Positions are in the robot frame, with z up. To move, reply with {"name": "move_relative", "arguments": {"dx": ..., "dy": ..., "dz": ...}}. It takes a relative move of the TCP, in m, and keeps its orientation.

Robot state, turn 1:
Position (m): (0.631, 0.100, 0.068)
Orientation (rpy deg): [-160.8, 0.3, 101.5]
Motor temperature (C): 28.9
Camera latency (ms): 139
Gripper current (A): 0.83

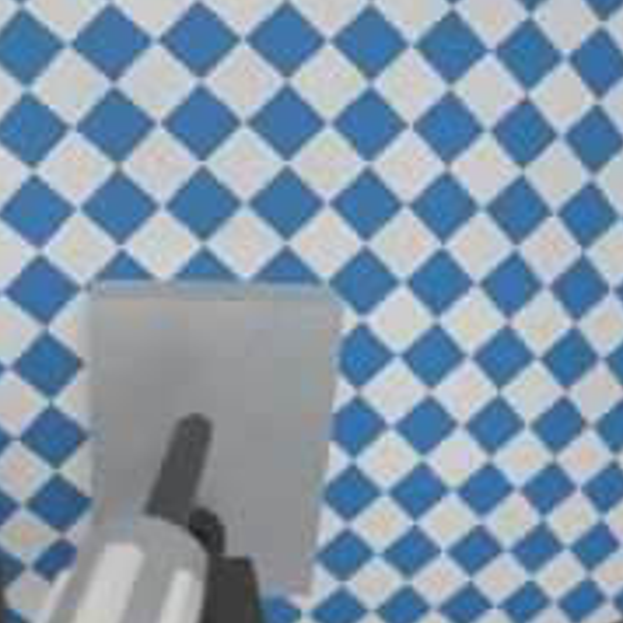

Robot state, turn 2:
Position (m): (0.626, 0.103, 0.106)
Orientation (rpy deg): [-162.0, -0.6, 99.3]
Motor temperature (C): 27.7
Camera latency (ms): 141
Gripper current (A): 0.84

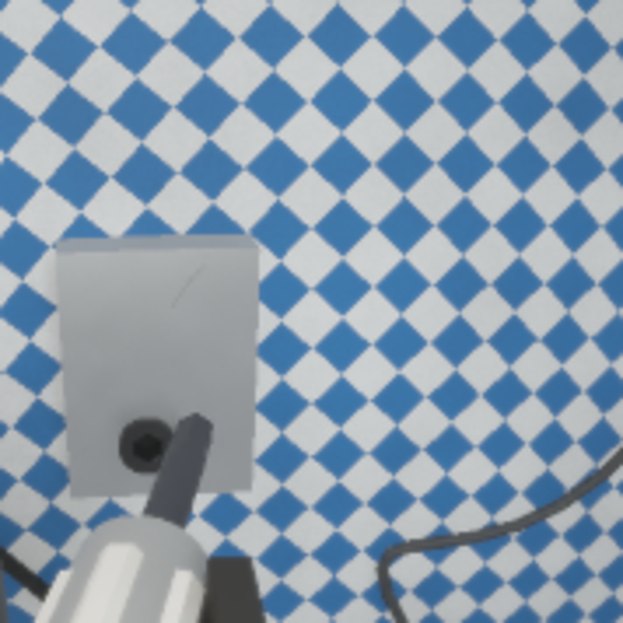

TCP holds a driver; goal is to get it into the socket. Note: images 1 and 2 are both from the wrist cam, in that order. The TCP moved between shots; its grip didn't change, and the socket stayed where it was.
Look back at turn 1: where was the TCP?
(0.631, 0.100, 0.068)
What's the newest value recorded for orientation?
[-162.0, -0.6, 99.3]
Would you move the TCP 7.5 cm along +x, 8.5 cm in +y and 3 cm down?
{"name": "move_relative", "arguments": {"dx": 0.075, "dy": 0.085, "dz": -0.030}}
